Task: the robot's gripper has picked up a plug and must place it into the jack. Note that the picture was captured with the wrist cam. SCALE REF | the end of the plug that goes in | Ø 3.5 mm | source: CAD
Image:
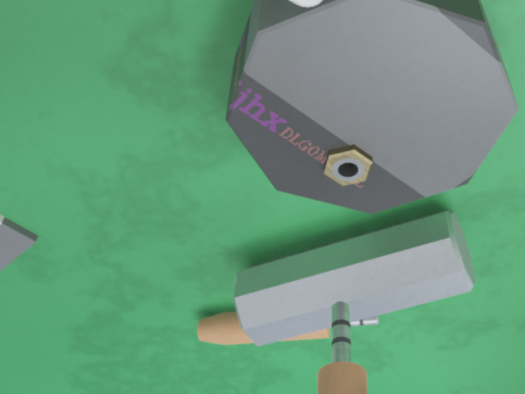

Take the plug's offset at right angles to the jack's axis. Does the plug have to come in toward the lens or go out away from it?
in
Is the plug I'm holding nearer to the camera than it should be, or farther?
It's farther than it should be.
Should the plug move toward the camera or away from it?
toward
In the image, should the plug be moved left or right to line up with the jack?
Right
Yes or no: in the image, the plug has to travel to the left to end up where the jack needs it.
No
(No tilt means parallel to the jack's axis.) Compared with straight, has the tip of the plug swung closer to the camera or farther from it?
closer
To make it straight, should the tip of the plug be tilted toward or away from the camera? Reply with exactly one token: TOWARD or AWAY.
AWAY
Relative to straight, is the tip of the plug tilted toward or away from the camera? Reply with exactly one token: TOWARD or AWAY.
TOWARD
